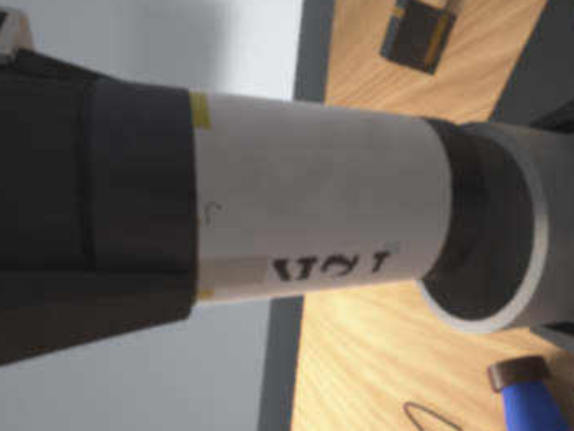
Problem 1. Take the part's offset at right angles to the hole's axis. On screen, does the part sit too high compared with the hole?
Yes
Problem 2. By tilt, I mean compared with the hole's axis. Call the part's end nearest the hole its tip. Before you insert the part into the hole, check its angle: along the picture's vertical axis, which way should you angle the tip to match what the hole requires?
Down
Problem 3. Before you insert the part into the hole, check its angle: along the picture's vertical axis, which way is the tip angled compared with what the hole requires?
Up
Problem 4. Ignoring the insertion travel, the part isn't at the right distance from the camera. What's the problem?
It's too far from the camera.
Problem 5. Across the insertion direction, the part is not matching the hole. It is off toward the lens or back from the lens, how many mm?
Back from the lens, 8 mm.
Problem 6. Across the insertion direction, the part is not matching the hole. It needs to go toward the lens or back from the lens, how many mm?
Toward the lens, 8 mm.
